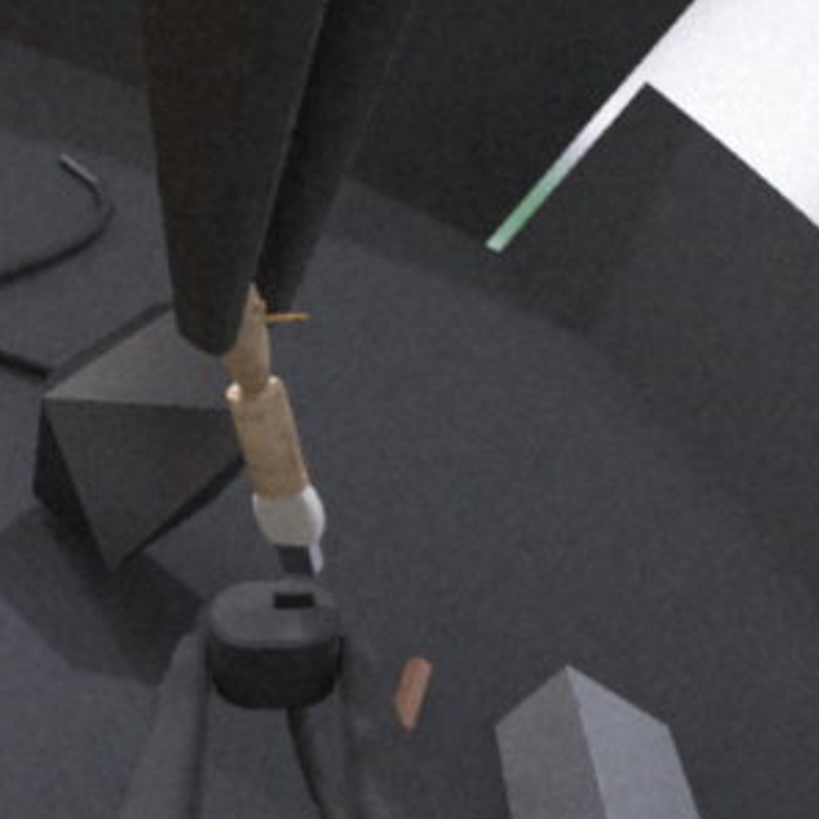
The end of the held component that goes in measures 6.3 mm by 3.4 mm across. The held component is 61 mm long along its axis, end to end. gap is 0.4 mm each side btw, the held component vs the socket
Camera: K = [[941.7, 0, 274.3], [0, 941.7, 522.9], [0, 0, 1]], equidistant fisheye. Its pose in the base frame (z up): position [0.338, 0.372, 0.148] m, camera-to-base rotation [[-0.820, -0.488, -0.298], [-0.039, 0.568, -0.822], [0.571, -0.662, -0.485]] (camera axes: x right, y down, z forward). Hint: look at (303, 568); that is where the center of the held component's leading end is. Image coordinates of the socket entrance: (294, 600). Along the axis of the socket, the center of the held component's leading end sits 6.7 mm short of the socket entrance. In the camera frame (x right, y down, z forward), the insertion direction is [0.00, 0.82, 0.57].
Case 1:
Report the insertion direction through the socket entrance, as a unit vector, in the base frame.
[-0.57, 0.00, -0.82]

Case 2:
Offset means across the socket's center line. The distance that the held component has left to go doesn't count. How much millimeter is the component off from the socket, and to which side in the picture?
1.6 mm to the right

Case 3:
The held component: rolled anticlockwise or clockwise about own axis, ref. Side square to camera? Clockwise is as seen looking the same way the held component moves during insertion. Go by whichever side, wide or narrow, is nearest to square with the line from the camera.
Clockwise

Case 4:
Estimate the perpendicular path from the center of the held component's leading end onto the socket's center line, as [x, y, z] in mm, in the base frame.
[1.3, 0.6, -0.9]

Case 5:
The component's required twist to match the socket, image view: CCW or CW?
CCW

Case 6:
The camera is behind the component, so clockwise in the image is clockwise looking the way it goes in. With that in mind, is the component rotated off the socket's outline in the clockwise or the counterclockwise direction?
It's rotated off in the clockwise direction.

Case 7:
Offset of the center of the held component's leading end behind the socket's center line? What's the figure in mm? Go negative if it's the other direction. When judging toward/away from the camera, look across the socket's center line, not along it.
0.6

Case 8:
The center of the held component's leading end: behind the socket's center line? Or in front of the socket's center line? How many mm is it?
0.6 mm behind

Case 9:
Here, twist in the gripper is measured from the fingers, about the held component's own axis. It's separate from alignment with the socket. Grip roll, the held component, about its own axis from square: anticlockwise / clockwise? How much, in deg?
Unclear from this view: somewhere between 6 degrees clockwise and 24 degrees anticlockwise. I'd look again from closer, or from another side.

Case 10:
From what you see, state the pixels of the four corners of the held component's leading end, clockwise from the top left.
(291, 561), (323, 564), (316, 576), (284, 573)

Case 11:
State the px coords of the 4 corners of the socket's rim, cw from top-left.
(273, 593), (313, 592), (315, 607), (274, 608)

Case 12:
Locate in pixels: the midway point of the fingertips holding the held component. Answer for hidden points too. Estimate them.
(232, 329)

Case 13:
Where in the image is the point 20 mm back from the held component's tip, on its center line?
(277, 473)

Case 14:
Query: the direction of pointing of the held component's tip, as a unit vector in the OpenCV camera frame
[0.23, 0.80, 0.55]

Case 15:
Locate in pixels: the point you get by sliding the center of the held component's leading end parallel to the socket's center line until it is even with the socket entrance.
(303, 598)

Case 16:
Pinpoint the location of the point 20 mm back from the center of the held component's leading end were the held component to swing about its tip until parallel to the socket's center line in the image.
(306, 470)
